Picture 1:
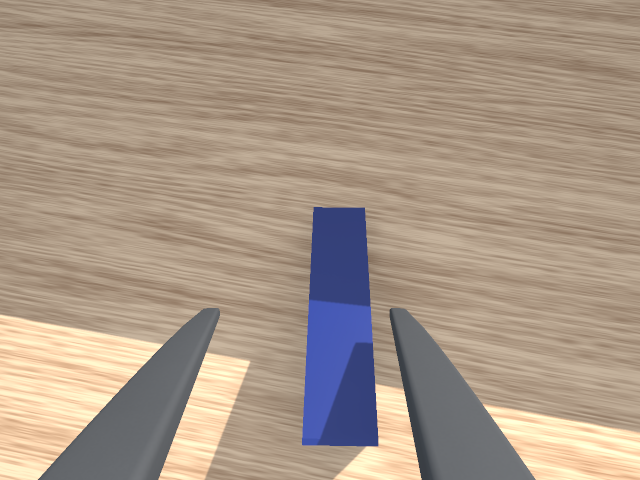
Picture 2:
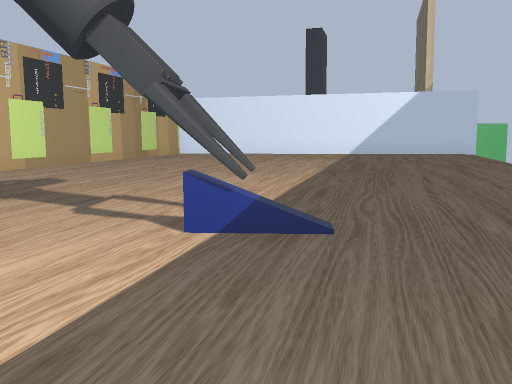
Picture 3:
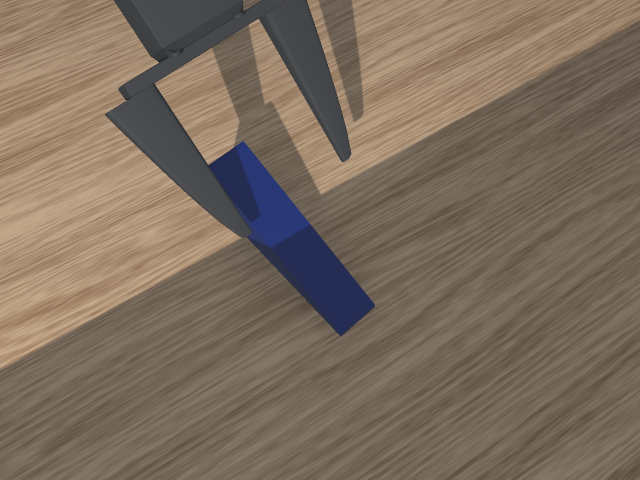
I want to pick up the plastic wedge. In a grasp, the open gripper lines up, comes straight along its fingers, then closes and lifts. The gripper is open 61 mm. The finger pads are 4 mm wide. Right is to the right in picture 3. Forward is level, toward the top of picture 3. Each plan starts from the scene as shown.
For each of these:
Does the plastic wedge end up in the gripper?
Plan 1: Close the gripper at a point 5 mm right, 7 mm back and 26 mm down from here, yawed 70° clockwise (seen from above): No
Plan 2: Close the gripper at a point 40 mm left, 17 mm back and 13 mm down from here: No
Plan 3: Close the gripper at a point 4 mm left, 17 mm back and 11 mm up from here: No
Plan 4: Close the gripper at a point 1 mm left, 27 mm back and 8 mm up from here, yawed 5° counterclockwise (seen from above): No
